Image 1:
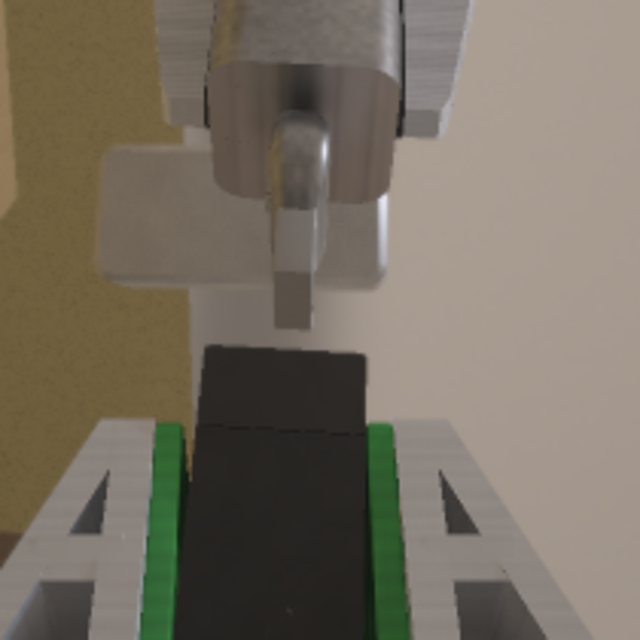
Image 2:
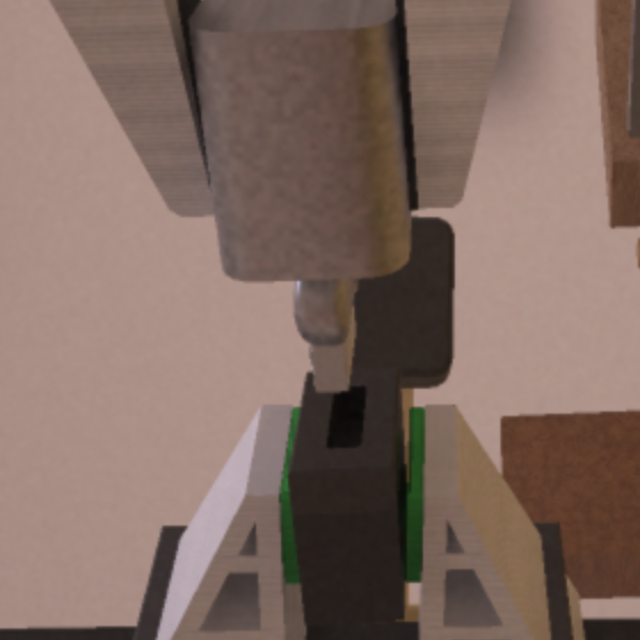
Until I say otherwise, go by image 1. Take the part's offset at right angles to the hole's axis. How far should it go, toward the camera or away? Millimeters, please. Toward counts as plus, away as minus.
+5 mm
